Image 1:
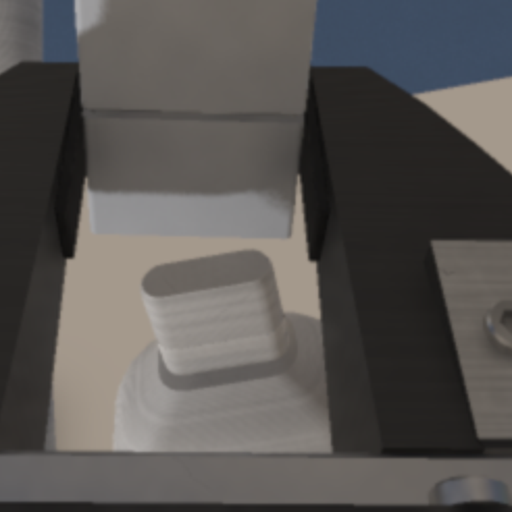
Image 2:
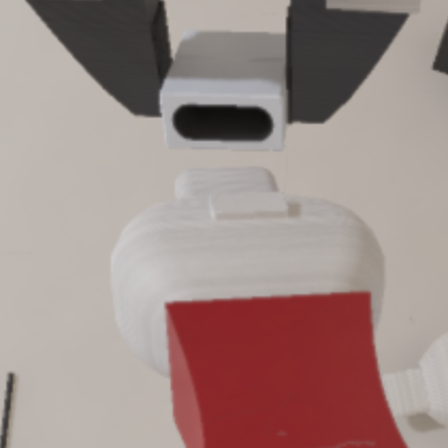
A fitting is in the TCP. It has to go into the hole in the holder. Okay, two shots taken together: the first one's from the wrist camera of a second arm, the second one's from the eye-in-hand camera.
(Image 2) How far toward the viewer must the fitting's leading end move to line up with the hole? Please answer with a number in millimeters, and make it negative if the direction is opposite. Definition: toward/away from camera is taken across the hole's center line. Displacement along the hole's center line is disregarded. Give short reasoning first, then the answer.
Image 2: tip at [225, 182], hole at [223, 123]
Image 1: tip at [204, 273], hole at [192, 204]
Let g be the gap along the axis, d the offset away from image 2's camera, and s the offset to the right in image 2
s ≈ 2.9 mm
In image 2 it looks 10.0 mm out along the axis: 0.42 g + 0.91 d - 0.02 s = 10.0
In image 1 it looks 9.3 mm out along the axis: 0.72 g - 0.67 d - 0.18 s = 9.3
Solving: g = 16.7 mm, d = 3.3 mm
Final answer: 3.3
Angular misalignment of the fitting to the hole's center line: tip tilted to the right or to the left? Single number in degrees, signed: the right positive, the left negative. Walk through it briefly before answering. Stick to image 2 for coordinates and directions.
Tip at [225, 182]
50 mm back along its center line: [264, 342]
If it were straight, that would be at [191, 345]
The difference has a component of 70.5 px to the right
At about 6.81 px/mm, that's 70.5 / 6.81 = 10.4 mm
Its back end leans asin(10.4 / 50) = 12° that way, so its tip points to the left
Final answer: -12
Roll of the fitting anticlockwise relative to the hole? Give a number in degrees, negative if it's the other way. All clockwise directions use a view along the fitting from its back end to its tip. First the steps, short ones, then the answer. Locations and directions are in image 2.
Across its tip, its midline runs from [177, 183] to [272, 181]
Matched to the hole, that would run from [177, 186] to [272, 178]
So it's rolled about 3° clockwise
Final answer: -3
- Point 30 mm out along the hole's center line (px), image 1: [189, 356]
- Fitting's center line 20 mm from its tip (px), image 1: [230, 361]
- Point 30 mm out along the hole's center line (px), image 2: [205, 197]
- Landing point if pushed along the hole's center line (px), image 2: [233, 142]
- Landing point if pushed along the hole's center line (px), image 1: [207, 183]
